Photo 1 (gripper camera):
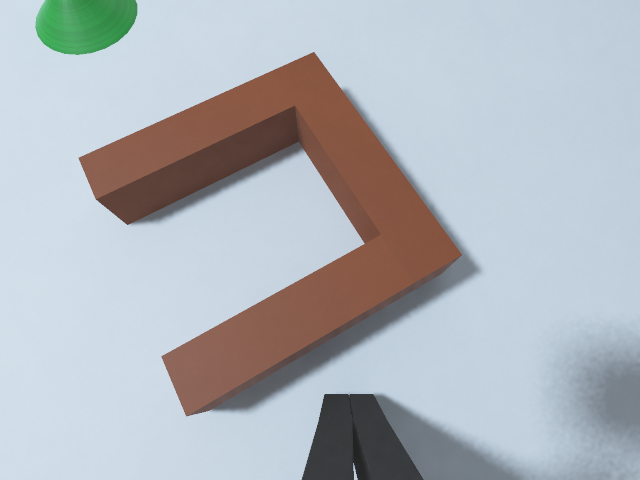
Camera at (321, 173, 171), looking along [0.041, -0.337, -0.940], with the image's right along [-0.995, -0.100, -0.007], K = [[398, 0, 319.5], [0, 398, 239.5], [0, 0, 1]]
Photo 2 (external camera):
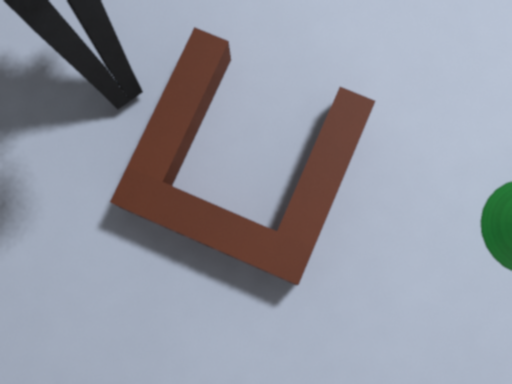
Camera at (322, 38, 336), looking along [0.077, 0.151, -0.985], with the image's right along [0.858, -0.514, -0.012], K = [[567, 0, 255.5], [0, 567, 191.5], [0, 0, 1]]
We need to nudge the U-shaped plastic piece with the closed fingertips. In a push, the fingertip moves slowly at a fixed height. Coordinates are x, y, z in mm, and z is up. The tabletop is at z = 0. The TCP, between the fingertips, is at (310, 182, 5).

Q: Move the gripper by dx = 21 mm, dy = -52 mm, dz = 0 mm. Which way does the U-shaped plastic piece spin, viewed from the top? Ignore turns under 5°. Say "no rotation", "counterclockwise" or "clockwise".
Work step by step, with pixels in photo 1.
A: The push goes from (349, 412) to (309, 277).
In photo 1, it goes mostly up.
The center of mass is at (287, 206). Projected to the push's height, it's at (289, 214).
The push's line passes through the center of mass.
Pushing up, through the center of mass, slides it with almost no turn.
Answer: no rotation

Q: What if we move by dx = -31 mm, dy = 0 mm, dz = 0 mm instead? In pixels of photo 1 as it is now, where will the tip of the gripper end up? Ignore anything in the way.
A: (430, 421)
